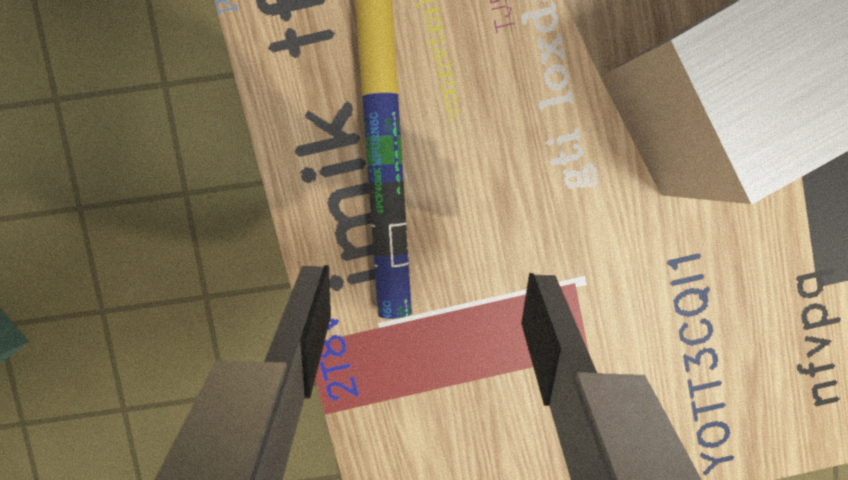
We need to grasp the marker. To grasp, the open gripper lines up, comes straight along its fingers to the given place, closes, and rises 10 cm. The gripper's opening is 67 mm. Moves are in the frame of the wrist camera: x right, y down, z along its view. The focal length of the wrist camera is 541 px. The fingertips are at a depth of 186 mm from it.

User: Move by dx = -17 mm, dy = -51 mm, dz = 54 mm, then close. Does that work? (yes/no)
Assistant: yes

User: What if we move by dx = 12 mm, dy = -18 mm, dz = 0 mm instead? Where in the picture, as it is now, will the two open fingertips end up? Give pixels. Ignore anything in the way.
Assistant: [365, 238] and [559, 245]

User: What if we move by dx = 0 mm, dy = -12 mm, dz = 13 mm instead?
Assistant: [336, 254] and [518, 261]
